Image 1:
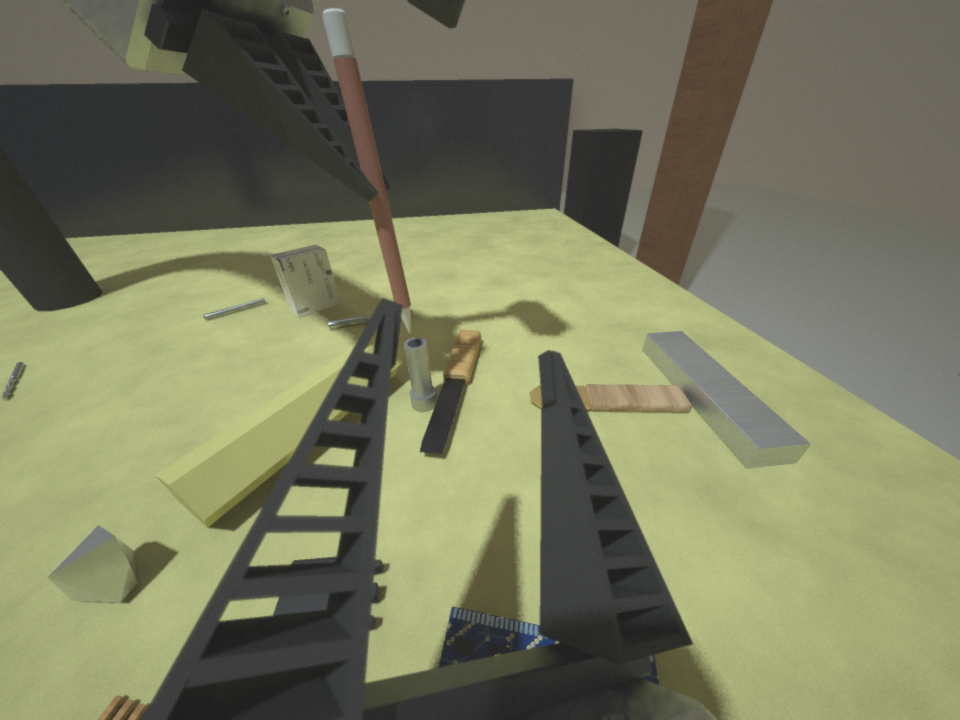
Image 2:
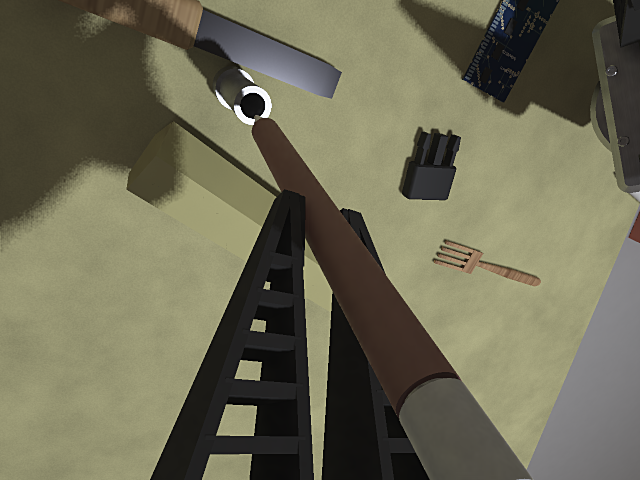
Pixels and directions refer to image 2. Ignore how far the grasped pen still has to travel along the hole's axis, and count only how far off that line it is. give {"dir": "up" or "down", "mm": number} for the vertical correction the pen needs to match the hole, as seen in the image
{"dir": "up", "mm": 2}
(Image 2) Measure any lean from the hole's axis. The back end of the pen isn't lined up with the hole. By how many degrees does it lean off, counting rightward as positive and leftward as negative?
-2°
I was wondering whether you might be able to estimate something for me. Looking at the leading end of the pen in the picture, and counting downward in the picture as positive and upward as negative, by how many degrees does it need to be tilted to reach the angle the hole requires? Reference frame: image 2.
+4°
